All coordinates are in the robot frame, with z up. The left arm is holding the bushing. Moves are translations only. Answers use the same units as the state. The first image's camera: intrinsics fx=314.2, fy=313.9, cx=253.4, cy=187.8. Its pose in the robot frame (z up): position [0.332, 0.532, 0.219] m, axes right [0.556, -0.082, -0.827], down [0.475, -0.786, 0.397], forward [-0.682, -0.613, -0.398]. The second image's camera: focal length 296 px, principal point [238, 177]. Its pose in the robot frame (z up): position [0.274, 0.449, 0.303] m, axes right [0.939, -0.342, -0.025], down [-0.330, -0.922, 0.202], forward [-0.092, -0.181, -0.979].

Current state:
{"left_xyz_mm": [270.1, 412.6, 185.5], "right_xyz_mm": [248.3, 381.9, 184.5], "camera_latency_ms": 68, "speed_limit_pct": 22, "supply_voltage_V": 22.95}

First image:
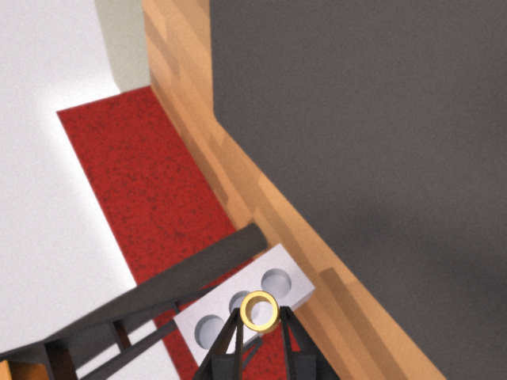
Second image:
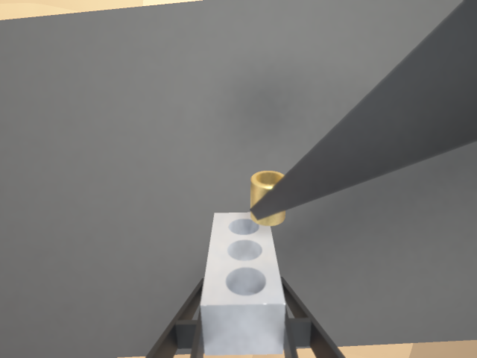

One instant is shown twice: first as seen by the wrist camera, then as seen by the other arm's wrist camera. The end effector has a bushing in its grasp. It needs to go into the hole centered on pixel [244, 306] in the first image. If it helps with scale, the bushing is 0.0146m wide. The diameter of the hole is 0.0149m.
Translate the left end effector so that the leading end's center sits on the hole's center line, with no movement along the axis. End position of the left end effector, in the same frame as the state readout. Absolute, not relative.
[260.6, 415.0, 189.9]
